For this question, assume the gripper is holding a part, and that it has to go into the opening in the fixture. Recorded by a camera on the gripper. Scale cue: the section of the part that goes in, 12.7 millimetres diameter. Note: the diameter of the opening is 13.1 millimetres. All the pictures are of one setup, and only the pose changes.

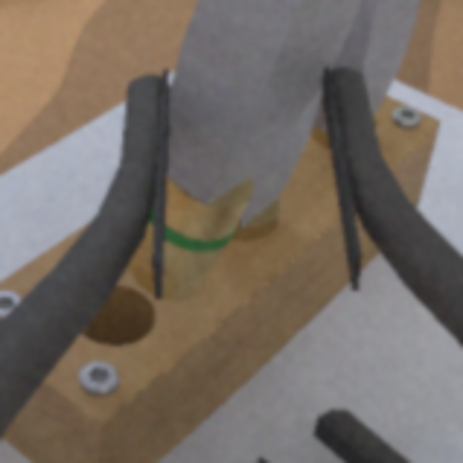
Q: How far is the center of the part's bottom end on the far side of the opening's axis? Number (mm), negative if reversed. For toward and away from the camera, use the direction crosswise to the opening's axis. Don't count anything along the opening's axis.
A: 0.6
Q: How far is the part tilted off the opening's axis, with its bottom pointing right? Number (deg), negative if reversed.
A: -12.6
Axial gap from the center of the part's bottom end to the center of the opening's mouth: 10.5 mm

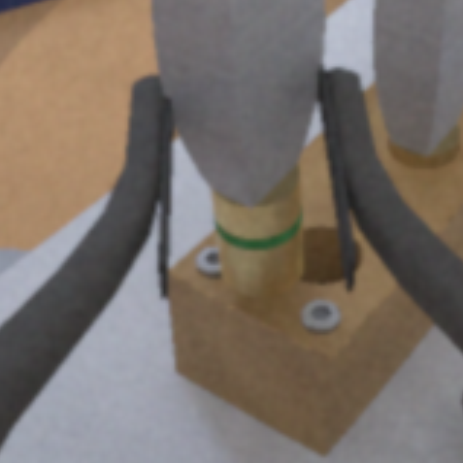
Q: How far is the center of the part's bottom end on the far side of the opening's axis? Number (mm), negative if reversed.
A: -5.5
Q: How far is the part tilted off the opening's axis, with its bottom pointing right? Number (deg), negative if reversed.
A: 2.3
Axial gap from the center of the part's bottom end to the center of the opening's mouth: 2.9 mm

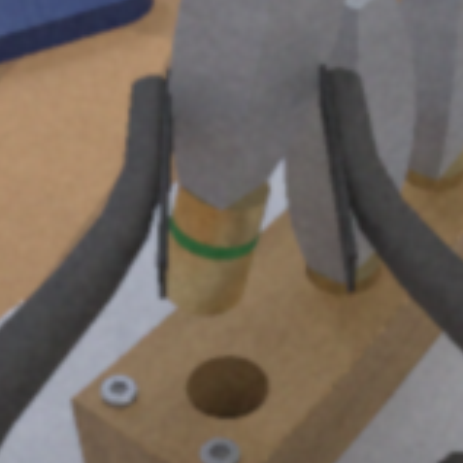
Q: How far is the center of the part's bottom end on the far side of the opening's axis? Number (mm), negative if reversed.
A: 4.7
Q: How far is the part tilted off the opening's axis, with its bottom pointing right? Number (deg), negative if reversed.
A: -11.8
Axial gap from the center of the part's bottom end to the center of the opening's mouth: 18.8 mm
